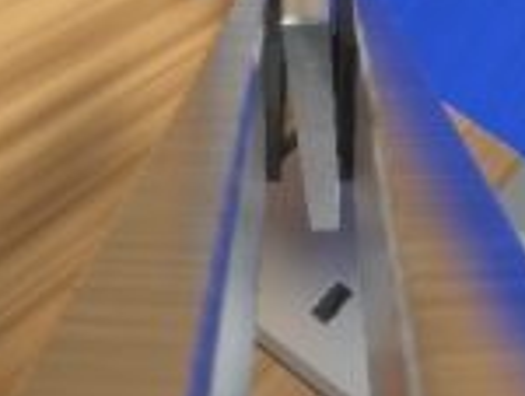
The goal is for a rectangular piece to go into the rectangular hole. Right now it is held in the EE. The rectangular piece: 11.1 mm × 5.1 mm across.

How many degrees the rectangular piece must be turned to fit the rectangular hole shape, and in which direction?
39° clockwise
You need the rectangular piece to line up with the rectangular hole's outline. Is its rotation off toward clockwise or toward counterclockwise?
It's off toward counterclockwise.
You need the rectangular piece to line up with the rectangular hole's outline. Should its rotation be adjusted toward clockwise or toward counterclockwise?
It should be adjusted toward clockwise.
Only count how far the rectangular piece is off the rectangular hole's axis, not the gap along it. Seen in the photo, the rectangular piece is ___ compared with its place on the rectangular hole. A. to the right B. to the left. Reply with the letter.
B
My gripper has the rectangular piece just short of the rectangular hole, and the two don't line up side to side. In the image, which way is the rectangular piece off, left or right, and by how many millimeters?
Left, 2 mm
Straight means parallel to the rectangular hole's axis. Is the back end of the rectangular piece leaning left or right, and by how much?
Left, 2°
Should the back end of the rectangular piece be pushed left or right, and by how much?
Right, 2°
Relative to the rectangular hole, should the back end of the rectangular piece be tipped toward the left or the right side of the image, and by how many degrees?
Toward the right side, 2 degrees
